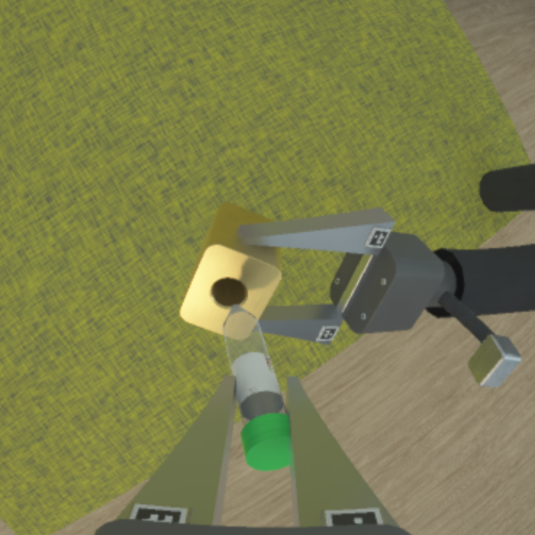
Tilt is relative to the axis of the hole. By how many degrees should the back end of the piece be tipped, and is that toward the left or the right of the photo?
12°, toward the left.

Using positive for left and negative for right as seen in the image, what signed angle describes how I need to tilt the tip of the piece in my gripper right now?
-12°

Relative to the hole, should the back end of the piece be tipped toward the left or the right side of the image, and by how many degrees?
Toward the left side, 12 degrees

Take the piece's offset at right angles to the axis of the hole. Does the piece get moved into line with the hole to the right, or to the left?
left

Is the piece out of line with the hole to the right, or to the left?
right

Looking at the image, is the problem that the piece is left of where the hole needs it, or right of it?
It's right of it.

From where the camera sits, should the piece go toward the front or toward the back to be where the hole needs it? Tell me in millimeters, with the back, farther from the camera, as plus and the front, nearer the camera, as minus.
-1.6 mm
